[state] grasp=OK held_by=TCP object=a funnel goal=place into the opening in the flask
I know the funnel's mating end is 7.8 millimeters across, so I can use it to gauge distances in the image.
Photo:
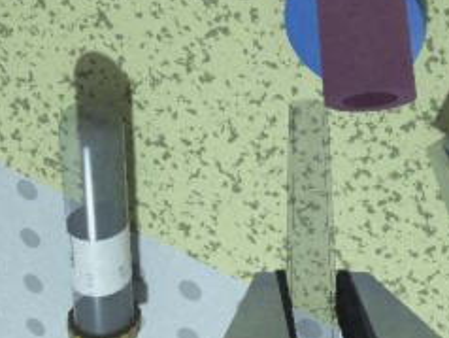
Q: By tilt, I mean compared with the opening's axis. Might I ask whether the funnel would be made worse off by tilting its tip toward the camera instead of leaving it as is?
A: No
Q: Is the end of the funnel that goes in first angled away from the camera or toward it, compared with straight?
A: away
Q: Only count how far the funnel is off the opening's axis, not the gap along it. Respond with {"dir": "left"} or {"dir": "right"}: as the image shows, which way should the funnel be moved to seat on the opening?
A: {"dir": "right"}
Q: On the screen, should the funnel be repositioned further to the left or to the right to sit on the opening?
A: It should be repositioned further to the right.
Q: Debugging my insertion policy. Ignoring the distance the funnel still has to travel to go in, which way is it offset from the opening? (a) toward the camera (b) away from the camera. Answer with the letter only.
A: a
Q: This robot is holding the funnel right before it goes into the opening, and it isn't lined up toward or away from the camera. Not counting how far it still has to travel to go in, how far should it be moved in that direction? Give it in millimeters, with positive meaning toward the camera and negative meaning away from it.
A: -2 mm
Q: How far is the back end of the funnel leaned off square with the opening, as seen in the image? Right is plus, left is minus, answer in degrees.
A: -2°
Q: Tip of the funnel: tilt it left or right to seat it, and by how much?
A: Left by 2°
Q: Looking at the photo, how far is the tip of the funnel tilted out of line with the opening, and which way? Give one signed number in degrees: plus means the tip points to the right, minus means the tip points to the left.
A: 2°
